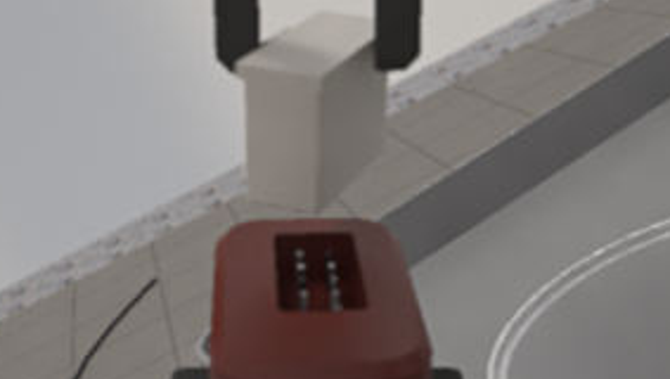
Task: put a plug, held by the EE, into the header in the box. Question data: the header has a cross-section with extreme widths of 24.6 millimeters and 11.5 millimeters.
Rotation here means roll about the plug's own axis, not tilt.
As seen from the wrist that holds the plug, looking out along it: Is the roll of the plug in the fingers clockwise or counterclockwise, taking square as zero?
Clockwise
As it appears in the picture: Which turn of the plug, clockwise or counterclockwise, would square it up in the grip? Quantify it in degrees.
Counterclockwise, 27°
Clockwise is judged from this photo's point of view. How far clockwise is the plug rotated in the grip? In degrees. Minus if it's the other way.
27
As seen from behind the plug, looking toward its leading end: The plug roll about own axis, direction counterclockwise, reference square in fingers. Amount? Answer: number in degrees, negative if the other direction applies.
-27
